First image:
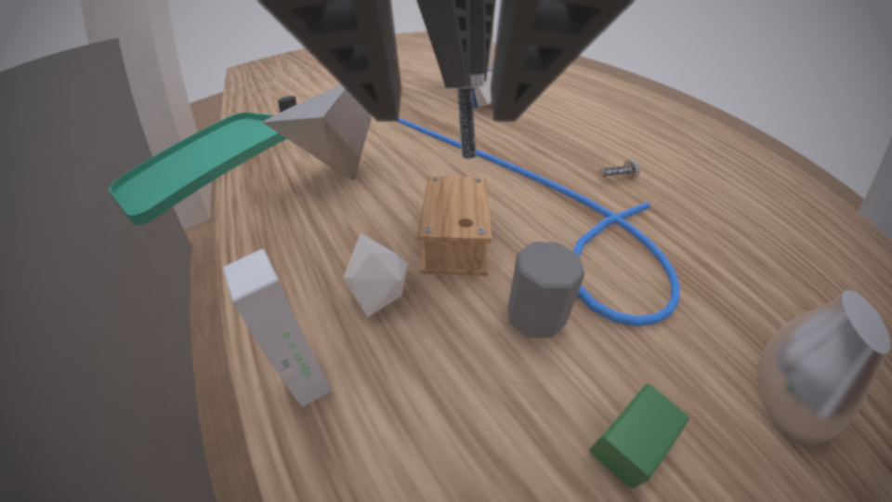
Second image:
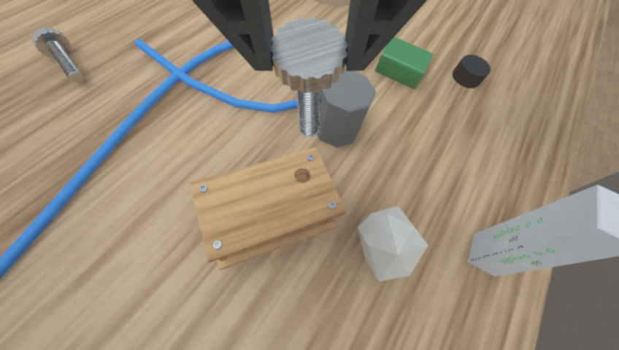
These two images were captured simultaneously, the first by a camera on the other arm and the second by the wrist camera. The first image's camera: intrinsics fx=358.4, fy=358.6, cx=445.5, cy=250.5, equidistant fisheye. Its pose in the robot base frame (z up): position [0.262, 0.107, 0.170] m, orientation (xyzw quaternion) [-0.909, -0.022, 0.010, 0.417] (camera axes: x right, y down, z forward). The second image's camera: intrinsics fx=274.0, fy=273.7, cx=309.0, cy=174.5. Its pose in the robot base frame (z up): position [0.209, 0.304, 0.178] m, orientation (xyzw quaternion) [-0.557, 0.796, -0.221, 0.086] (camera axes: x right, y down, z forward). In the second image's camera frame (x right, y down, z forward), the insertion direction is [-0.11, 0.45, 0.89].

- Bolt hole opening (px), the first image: [465, 222]
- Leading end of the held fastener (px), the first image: [468, 157]
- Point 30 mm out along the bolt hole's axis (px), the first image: [467, 176]
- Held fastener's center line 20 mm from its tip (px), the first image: [466, 118]
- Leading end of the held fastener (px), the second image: [309, 128]
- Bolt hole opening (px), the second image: [302, 175]
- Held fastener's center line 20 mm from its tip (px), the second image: [309, 98]
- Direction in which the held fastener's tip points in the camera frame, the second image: [0.00, 0.32, 0.95]
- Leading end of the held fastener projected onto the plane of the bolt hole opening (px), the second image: [300, 175]
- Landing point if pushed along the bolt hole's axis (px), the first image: [466, 222]
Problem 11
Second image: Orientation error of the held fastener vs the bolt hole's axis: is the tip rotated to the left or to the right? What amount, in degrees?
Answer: 5 degrees right
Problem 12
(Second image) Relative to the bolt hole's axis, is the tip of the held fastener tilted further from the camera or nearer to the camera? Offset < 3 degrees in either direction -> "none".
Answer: Further
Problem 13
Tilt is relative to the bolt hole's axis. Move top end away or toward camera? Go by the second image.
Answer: away
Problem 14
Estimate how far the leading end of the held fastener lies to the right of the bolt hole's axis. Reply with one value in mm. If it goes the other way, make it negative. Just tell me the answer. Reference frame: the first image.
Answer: 0.4
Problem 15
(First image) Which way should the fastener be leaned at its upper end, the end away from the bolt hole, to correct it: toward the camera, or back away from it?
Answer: Toward the camera
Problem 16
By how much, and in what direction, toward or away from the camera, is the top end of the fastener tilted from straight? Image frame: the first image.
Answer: 9° away from the camera
